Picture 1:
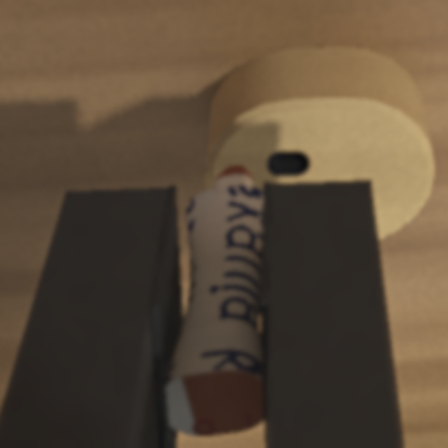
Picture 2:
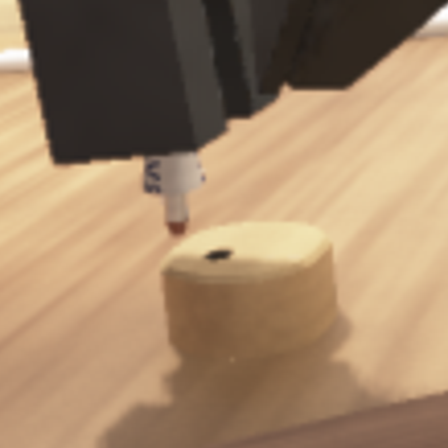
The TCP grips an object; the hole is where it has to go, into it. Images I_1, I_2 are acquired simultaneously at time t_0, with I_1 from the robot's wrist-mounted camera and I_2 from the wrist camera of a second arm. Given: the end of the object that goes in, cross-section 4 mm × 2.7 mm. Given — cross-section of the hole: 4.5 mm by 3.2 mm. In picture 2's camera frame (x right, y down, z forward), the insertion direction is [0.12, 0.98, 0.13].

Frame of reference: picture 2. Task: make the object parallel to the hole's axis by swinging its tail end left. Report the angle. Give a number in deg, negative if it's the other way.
0.8

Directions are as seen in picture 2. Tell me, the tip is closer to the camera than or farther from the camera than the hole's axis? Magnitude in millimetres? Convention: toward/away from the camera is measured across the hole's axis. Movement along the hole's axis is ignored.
3.9 mm closer

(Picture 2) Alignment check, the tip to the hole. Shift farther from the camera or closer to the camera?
Farther

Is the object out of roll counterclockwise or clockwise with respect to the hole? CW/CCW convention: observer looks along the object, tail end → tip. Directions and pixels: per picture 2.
Counterclockwise

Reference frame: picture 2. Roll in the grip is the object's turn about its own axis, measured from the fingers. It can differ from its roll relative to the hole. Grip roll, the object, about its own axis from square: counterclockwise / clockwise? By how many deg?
8.4° counterclockwise
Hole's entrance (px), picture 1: (288, 163)
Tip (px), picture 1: (235, 171)
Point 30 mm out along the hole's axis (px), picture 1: (291, 397)
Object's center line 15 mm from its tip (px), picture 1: (225, 282)
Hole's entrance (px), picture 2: (218, 254)
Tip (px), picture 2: (178, 234)
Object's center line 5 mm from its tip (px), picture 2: (174, 196)
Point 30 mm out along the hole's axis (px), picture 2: (193, 24)
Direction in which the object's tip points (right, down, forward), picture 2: [0.11, 0.98, 0.16]
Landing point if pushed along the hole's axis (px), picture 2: (182, 266)
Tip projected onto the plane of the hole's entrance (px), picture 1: (236, 144)
